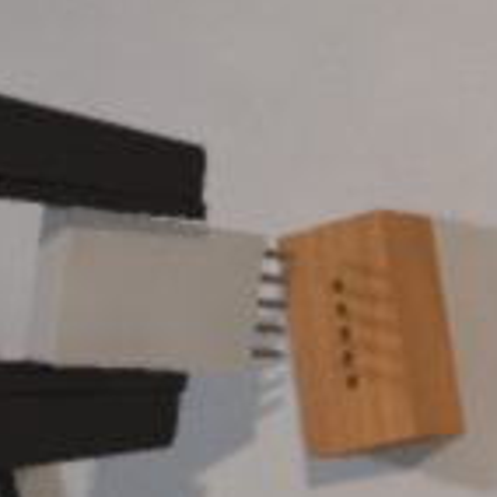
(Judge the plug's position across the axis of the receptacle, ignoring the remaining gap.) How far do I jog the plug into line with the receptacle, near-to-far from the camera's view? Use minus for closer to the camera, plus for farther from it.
-5 mm
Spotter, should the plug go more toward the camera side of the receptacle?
Yes
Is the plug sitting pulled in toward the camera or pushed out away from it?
Pushed out away from the camera, 5 mm.
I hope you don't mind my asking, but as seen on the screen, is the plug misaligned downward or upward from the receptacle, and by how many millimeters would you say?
Upward, 3 mm
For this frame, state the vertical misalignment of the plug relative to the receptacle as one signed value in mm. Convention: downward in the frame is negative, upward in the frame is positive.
+3 mm
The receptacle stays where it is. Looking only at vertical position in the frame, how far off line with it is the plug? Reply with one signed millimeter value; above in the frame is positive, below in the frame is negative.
+3 mm
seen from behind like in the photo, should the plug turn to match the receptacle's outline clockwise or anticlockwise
anticlockwise
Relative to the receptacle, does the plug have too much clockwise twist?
Yes.
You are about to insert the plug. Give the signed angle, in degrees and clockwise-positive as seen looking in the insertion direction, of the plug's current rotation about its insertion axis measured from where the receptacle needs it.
+18°
